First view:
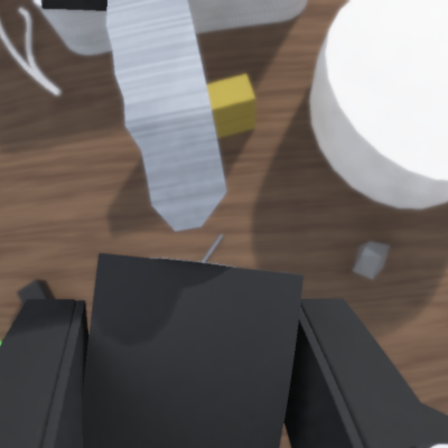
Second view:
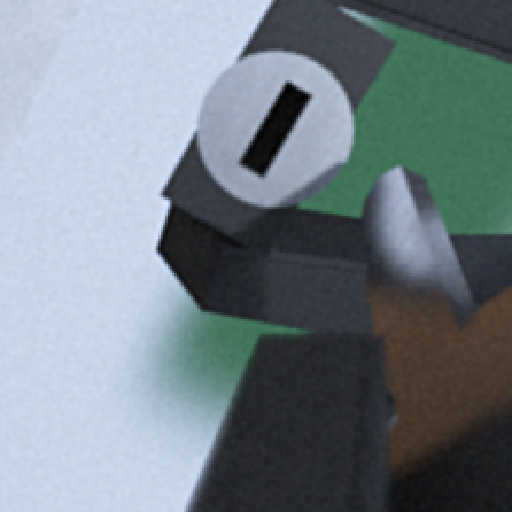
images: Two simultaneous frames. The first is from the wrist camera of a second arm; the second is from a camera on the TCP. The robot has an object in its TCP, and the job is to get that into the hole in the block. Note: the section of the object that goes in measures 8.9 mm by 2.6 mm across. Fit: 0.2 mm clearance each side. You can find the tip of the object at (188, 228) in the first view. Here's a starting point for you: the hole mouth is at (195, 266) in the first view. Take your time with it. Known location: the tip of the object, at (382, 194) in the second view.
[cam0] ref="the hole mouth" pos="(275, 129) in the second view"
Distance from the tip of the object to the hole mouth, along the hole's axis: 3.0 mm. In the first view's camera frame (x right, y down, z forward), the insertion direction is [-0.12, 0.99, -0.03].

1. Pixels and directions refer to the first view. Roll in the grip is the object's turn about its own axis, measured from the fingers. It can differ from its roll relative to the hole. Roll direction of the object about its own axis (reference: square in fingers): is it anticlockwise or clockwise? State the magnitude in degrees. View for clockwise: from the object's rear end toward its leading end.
clockwise, 31.0 degrees

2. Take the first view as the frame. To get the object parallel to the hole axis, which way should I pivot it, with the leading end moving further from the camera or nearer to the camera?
nearer

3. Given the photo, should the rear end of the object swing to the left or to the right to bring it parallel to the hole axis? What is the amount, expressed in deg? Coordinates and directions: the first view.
right, 16.4 degrees

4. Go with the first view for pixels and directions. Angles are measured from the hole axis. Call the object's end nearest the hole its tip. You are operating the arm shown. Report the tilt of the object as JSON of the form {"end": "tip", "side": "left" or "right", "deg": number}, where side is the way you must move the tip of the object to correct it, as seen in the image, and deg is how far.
{"end": "tip", "side": "left", "deg": 16.4}

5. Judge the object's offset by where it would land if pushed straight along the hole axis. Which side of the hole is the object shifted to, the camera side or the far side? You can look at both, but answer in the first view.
The camera side, 12 mm.

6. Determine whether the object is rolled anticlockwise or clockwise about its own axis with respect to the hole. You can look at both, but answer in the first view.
anticlockwise

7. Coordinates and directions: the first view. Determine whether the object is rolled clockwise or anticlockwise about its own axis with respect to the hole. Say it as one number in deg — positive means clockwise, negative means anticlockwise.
-4.2

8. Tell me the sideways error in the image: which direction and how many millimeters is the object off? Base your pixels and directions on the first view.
Left, 1 mm
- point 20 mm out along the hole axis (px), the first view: (211, 118)
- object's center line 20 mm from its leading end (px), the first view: (152, 42)
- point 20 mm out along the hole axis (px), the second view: (266, 152)
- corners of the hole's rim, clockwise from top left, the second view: (286, 80), (313, 95), (263, 179), (237, 163)
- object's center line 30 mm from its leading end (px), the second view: (447, 407)
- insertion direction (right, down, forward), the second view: [-0.09, -0.26, 0.96]
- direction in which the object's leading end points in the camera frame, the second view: [-0.16, -0.57, 0.81]
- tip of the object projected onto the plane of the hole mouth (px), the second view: (380, 189)
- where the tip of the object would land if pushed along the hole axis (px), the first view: (185, 257)
